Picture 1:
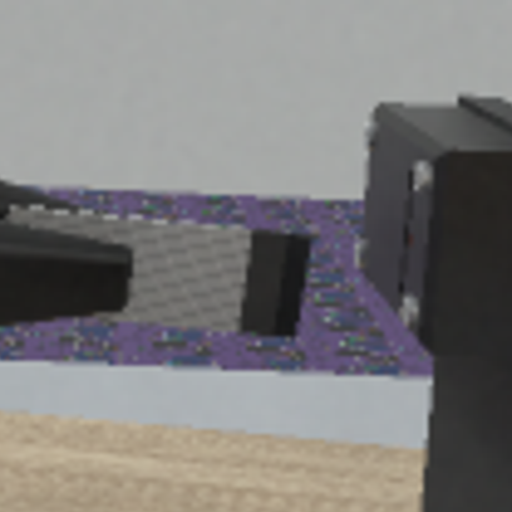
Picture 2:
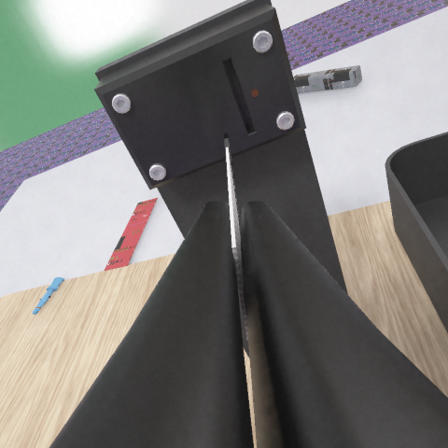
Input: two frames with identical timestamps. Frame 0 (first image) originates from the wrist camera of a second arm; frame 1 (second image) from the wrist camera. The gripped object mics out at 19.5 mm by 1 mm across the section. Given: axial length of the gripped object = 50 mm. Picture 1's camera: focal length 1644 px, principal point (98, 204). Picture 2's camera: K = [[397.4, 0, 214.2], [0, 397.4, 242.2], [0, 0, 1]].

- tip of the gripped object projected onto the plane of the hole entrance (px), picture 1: (389, 290)
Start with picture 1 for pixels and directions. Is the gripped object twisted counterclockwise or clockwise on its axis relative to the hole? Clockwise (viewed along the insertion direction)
clockwise
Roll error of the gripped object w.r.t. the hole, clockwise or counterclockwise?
clockwise
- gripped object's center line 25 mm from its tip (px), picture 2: (235, 217)
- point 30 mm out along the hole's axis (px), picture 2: (257, 138)
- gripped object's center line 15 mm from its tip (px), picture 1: (215, 278)
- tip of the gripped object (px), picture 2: (231, 169)
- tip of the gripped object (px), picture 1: (304, 287)
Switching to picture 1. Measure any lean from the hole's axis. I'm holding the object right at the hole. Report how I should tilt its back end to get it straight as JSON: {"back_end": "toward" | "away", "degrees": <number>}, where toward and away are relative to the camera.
{"back_end": "toward", "degrees": 3}
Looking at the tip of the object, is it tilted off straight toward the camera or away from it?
Toward
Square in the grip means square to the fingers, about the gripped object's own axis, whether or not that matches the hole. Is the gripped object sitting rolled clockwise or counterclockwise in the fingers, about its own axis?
counterclockwise
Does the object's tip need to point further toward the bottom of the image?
No
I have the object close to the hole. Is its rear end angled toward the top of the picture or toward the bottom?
Top
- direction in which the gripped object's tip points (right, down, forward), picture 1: [1.00, 0.10, 0.00]
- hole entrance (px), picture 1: (406, 234)
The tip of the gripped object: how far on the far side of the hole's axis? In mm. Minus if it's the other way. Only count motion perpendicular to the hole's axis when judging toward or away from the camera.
11.0
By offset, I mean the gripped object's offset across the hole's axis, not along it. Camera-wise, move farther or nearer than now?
Nearer
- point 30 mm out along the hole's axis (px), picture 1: (221, 227)
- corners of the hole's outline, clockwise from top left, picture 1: (410, 170), (413, 173), (402, 297), (399, 294)
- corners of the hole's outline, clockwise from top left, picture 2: (222, 62), (230, 58), (255, 131), (248, 134)
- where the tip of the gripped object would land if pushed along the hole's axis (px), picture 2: (225, 148)
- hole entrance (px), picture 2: (240, 98)
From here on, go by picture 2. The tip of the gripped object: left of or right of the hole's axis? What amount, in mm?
8.1 mm left
